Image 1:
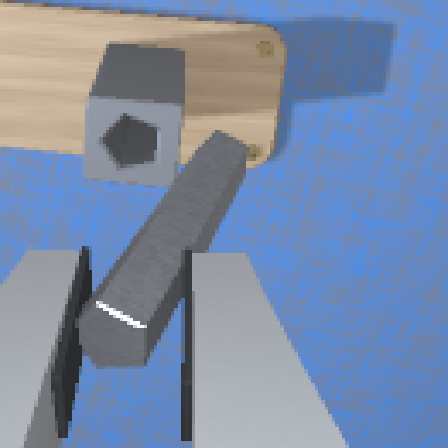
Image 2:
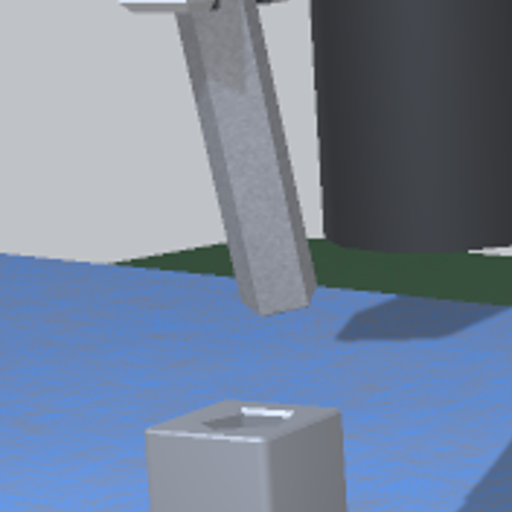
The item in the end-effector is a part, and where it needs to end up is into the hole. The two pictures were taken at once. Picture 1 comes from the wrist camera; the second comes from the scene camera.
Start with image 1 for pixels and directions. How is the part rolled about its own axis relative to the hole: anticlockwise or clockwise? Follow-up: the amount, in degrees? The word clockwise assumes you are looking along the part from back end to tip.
1 degree anticlockwise
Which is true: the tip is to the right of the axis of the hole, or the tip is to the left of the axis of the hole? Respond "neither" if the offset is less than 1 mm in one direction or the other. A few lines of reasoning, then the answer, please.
Tip at [224, 155], hole at [132, 143]
Gap along the axis ≈ 12.3 mm
Pushed straight in, it lands at [221, 130]
Its miss has a component of 88.8 px to the right
Scale that way ≈ 5.0 px/mm
Offset = 88.8 / 5.0 = 17.8 mm
Answer: Right
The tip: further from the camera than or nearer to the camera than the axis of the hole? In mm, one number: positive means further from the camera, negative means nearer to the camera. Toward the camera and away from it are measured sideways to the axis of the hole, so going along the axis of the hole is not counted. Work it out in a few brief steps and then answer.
Image 1: tip at [224, 155], hole at [132, 143]
Image 2: tip at [281, 300], hole at [244, 418]
Let g be the gap along the axis, d the offset away from image 1's camera, and s the offset to the right in image 1
s ≈ 17.7 mm
In image 1 it looks -0.6 mm out along the axis: 0.41 g + 0.9 d - 0.13 s = -0.6
In image 2 it looks 15.7 mm out along the axis: 0.98 g - 0.11 d + 0.18 s = 15.7
Solving: g = 12.4 mm, d = -3.7 mm
Answer: -3.7
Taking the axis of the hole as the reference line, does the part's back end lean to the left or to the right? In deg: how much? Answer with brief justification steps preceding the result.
Tip at [224, 155]
50 mm back along its center line: [131, 304]
If it were straight, that would be at [240, 317]
The difference has a component of 109.0 px to the left
At about 7.91 px/mm, that's 109.0 / 7.91 = 13.8 mm
Its back end leans asin(13.8 / 50) = 16° that way, so its tip points to the right
Answer: 16 degrees left
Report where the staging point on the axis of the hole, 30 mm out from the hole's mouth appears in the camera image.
[119, 216]
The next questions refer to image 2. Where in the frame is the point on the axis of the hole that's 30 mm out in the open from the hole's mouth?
[228, 187]
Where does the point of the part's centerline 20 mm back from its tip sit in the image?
[250, 163]
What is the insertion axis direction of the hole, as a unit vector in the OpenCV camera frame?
[0.02, 0.97, 0.23]
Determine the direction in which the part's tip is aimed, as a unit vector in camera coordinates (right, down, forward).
[0.11, 0.87, 0.47]
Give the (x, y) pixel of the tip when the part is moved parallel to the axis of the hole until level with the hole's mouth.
[286, 389]
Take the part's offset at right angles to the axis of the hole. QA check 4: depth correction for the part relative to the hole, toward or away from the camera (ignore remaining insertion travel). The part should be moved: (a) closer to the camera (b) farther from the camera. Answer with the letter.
a
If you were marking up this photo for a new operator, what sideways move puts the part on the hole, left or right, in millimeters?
Left, 5.8 mm
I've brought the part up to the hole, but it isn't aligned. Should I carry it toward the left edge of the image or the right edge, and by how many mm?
The left edge, 5.8 mm
